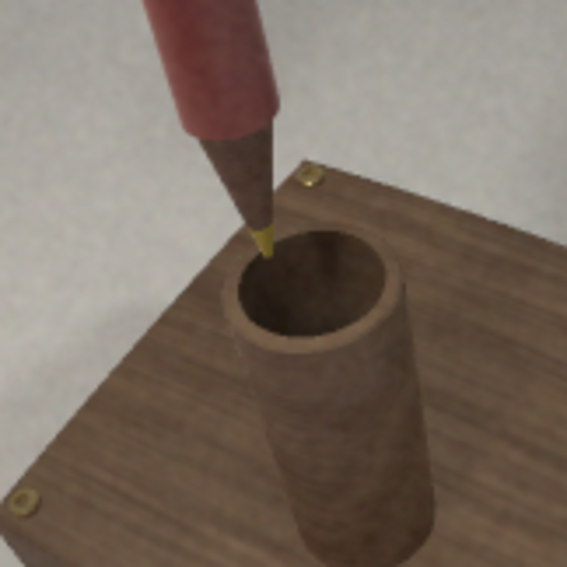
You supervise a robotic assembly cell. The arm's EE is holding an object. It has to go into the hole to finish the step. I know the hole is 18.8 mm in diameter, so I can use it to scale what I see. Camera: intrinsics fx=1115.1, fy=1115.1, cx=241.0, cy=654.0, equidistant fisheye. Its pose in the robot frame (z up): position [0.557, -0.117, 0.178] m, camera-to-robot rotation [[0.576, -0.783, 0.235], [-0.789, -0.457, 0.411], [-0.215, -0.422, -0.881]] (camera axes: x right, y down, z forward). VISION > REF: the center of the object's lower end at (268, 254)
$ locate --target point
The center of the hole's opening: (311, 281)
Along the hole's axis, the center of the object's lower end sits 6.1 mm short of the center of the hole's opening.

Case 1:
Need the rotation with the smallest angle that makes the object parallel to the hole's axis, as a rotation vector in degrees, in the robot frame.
[0, -1, 0]

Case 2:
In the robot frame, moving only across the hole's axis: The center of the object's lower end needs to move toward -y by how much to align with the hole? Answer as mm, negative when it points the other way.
3.2

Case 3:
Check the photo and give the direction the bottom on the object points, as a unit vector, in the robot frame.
[-0.02, 0.01, -1.00]

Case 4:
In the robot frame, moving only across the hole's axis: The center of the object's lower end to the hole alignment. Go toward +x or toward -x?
+x
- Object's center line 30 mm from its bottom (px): (214, 53)
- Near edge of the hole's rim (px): (326, 334)
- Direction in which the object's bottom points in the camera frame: [0.20, 0.43, 0.88]
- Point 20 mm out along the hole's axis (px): (281, 161)
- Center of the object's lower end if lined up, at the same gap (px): (302, 247)
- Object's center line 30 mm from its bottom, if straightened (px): (209, 55)
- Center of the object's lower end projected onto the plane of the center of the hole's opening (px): (277, 288)
